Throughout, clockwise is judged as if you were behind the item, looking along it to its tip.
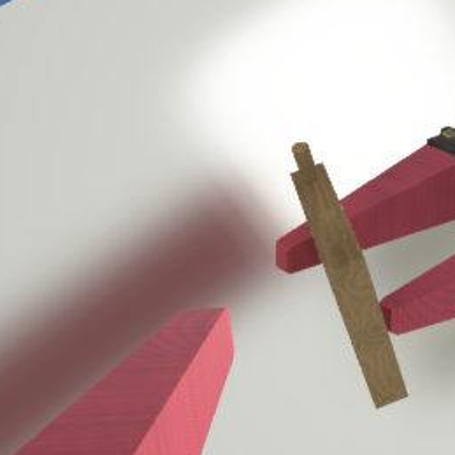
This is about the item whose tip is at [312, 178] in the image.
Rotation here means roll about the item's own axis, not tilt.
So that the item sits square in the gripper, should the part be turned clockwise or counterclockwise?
clockwise
